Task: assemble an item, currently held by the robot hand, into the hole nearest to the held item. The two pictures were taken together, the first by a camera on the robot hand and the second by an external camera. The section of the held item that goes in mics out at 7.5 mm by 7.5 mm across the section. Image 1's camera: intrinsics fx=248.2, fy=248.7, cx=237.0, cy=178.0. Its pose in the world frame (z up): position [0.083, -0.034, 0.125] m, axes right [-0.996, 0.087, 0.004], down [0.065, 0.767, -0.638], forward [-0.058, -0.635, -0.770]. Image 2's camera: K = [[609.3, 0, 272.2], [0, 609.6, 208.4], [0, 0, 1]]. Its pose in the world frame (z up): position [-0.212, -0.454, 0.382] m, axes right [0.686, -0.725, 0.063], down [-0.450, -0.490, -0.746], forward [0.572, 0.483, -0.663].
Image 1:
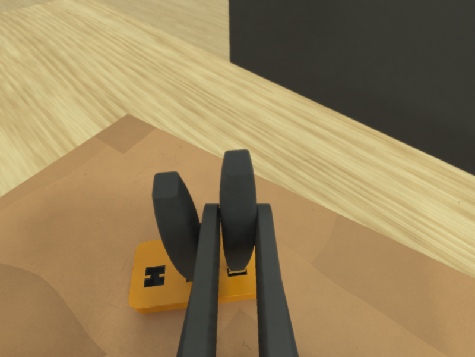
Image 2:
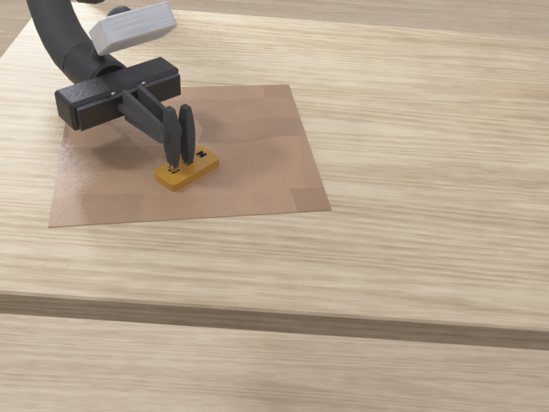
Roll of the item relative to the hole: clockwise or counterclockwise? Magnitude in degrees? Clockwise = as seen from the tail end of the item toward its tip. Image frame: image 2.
0°
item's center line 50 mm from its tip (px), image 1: (237, 206)
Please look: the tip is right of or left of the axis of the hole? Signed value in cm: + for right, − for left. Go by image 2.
0.01
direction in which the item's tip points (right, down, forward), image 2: [-0.06, 0.74, 0.67]
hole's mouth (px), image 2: (173, 170)
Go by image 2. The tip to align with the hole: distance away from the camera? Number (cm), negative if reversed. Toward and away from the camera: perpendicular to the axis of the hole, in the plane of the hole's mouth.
0.00
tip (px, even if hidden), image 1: (236, 265)
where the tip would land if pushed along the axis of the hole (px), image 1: (236, 265)
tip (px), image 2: (173, 169)
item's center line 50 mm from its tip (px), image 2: (170, 127)
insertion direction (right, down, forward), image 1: [0.00, 0.64, 0.77]
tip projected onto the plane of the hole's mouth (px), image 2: (173, 170)
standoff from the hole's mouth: 0.03 cm
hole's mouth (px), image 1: (236, 266)
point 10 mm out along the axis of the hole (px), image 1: (236, 257)
